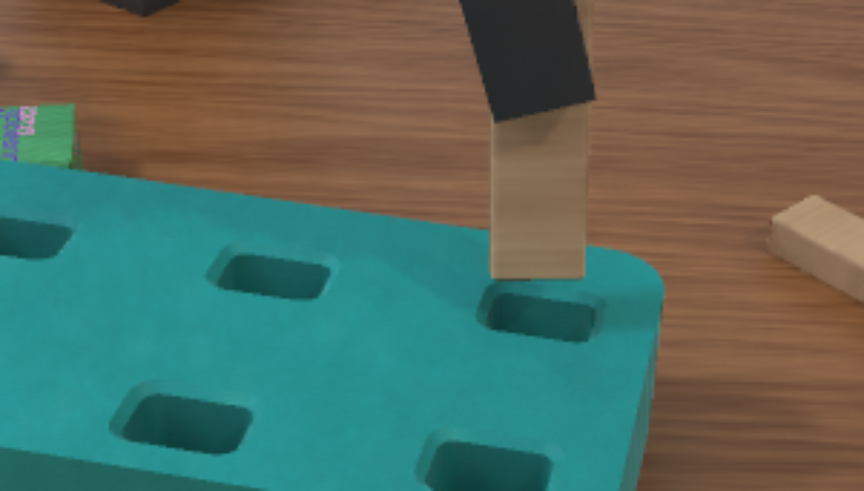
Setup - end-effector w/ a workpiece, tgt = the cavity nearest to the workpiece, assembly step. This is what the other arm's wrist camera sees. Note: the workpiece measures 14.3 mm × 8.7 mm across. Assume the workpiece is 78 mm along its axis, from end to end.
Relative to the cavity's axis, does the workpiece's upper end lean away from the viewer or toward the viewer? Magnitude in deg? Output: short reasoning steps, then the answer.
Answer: Leading end at [536, 270]
20 mm back along its center line: [538, 144]
If it were straight, that would be at [542, 154]
The difference has a component of 11.7 px away from the viewer
At about 3.44 px/mm, that's 11.7 / 3.44 = 3.4 mm
Its upper end leans asin(3.4 / 20) = 10° that way, so its leading end points toward the viewer
Answer: away, 10 degrees
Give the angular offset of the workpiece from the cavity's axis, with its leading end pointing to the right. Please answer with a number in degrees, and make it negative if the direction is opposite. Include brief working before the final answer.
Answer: Leading end at [536, 270]
20 mm back along its center line: [538, 144]
If it were straight, that would be at [542, 154]
The difference has a component of 4.4 px to the left
At about 6.9 px/mm, that's 4.4 / 6.9 = 0.6 mm
Its upper end leans asin(0.6 / 20) = 2° that way, so its leading end points to the right
Answer: 2
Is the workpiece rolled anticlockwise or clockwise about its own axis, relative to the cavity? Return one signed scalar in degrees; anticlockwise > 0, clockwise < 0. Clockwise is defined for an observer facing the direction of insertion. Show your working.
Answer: Across its leading end, its midline runs from [493, 270] to [579, 269]
Matched to the cavity, that would run from [494, 266] to [579, 274]
So it's rolled about 14° anticlockwise
Answer: 14
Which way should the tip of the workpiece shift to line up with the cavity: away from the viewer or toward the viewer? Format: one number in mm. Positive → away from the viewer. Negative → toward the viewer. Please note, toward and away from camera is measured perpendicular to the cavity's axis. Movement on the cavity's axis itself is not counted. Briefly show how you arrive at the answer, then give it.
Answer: Leading end at [536, 270], cavity at [541, 310]
Gap along the axis ≈ 7.8 mm
Pushed straight in, it lands at [534, 311]
Its miss has a component of 1.8 px toward the viewer
Scale that way ≈ 3.72 px/mm
Offset = 1.8 / 3.72 = 0.5 mm
Answer: 0.5
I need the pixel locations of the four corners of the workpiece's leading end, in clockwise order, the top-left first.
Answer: [492, 260], [577, 259], [581, 280], [494, 281]
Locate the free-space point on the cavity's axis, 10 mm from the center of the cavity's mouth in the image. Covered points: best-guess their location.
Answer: [544, 256]
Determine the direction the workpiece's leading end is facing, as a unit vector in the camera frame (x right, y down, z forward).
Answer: [-0.04, 0.87, 0.48]
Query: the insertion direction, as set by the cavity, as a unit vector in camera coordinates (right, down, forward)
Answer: [-0.07, 0.78, 0.62]
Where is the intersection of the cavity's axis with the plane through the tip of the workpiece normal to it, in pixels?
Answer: [544, 268]
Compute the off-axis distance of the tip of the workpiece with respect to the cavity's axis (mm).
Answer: 1.3 mm
